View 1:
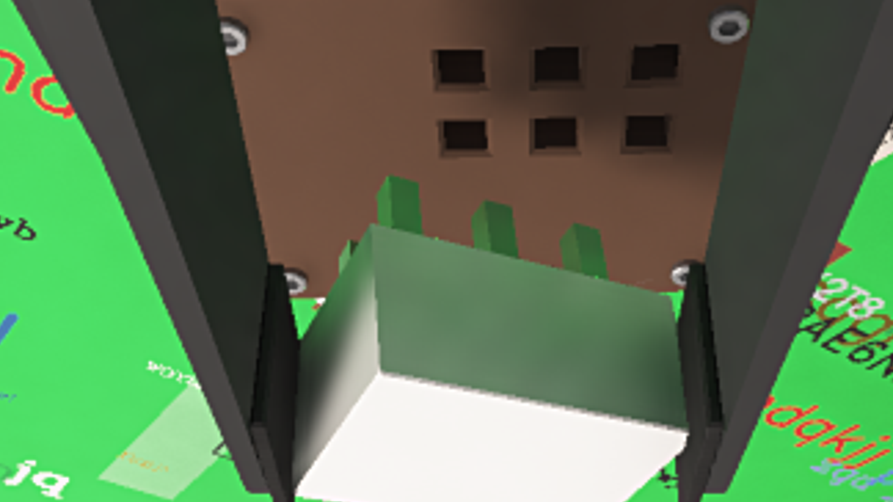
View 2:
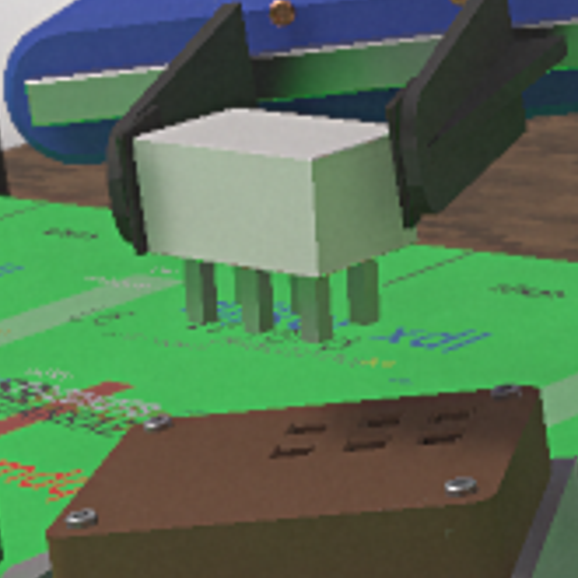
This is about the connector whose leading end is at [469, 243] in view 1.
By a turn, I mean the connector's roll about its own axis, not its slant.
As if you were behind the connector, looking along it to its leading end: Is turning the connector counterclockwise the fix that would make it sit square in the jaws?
Yes
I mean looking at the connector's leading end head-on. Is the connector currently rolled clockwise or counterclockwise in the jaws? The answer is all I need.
Counterclockwise
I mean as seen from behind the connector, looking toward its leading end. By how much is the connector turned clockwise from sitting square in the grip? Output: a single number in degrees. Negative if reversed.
26
